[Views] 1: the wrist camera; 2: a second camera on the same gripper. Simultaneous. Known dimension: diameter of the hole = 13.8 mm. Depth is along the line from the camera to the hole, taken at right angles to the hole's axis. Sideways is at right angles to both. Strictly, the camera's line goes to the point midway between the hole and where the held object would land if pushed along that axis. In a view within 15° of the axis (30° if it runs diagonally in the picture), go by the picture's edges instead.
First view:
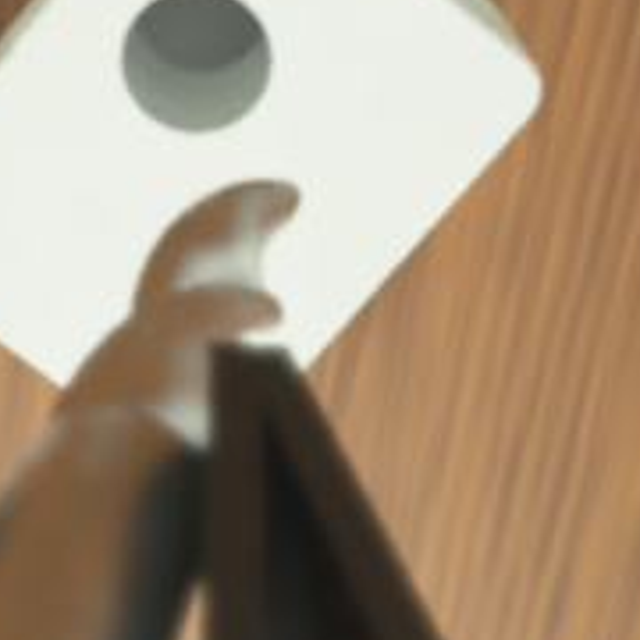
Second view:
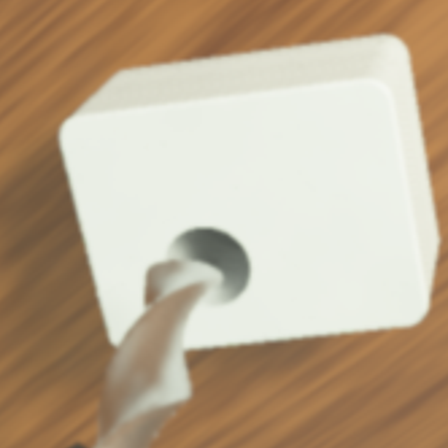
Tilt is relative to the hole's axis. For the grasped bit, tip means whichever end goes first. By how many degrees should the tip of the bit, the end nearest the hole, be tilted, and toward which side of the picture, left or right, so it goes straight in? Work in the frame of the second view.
6° to the right

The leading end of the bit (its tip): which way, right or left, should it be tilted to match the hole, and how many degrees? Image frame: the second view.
Right, 6°

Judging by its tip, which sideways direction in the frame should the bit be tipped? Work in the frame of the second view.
Right

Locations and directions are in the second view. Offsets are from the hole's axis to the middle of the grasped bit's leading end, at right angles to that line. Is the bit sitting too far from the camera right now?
No

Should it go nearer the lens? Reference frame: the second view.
No

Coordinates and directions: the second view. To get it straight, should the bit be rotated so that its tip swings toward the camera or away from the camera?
Away from the camera
